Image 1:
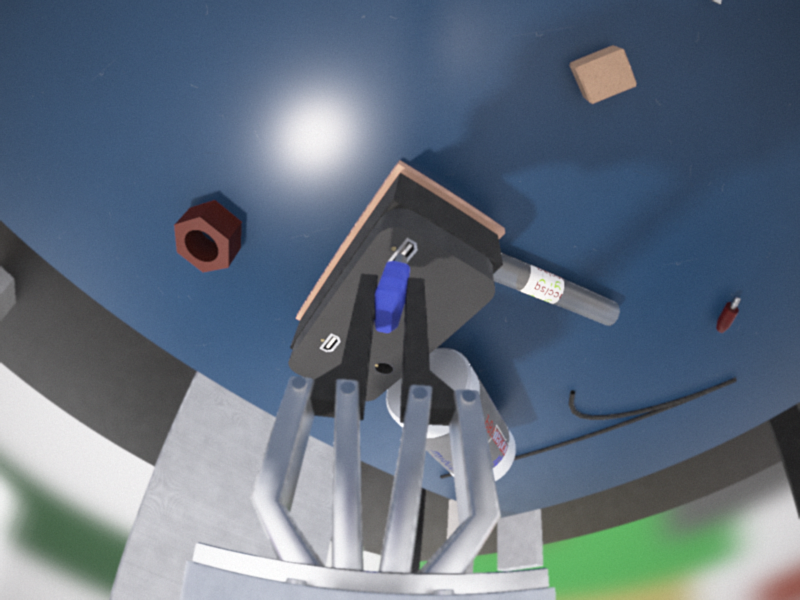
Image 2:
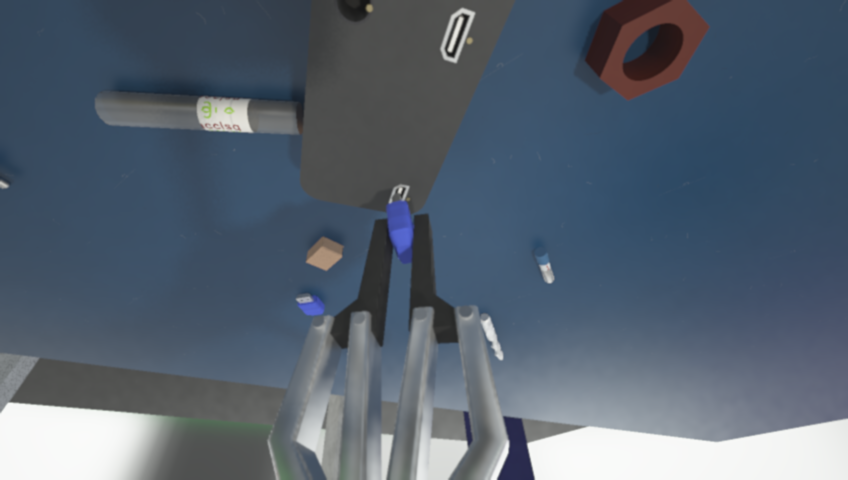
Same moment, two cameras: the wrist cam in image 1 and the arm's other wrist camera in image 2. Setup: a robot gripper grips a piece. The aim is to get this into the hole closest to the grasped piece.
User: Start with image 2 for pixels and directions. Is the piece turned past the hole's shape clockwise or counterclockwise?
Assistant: counterclockwise
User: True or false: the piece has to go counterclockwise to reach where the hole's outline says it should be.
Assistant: False.
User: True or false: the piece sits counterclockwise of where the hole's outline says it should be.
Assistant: True.
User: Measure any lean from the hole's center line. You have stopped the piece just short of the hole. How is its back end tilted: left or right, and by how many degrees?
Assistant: Right, 6°
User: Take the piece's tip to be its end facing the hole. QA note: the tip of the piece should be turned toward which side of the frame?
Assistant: Right
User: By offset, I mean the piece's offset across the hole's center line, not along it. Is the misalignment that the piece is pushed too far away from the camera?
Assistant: No
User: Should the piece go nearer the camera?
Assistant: No
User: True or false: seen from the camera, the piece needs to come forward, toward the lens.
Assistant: False
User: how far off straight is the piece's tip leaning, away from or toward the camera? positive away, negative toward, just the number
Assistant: +2°
